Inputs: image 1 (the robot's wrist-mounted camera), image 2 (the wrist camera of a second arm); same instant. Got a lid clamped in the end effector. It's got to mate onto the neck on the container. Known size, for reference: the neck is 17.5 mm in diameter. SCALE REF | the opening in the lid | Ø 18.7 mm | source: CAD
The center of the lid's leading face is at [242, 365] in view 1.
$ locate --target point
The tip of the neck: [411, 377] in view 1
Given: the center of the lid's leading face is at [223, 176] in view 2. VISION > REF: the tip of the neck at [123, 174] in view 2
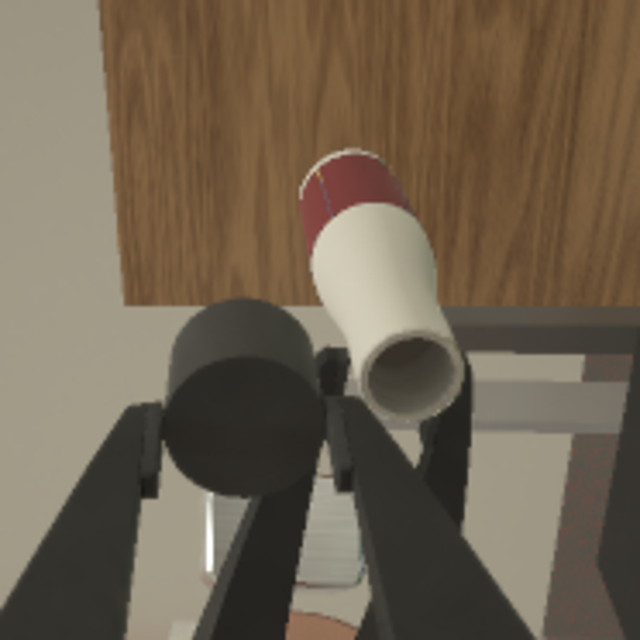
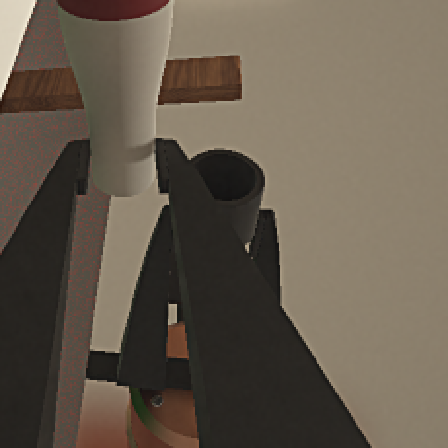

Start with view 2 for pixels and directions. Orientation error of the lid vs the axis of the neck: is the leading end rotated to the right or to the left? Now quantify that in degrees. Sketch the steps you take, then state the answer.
Leading end at [223, 176]
10 mm back along its center line: [220, 199]
If it were straight, that would be at [220, 199]
The difference has a component of 0.0 px to the right
At about 3.42 px/mm, that's 0.0 / 3.42 = 0.0 mm
Its rear end leans asin(0.0 / 10) = 0° that way
=> 0°
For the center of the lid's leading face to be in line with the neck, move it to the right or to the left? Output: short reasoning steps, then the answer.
Leading end at [223, 176], neck at [123, 174]
Gap along the axis ≈ 4.0 mm
Pushed straight on, it lands at [224, 166]
Its miss has a component of 100.3 px to the right
Scale that way ≈ 3.59 px/mm
Offset = 100.3 / 3.59 = 27.9 mm
=> left
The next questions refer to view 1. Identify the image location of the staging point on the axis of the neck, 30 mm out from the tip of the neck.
[446, 474]
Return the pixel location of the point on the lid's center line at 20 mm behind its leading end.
[244, 426]
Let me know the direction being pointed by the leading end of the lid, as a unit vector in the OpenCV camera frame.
[0.04, -0.53, 0.85]
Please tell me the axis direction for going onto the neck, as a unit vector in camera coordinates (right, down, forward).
[0.04, -0.53, 0.85]
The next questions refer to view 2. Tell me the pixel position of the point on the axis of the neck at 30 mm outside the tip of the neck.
[126, 240]
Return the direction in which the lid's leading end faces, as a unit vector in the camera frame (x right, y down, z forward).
[-0.07, -0.70, -0.71]
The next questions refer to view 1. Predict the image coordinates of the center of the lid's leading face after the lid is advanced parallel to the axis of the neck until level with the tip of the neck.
[241, 354]
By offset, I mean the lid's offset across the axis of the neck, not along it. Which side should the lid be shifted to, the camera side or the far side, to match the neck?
The far side, 10.6 mm.
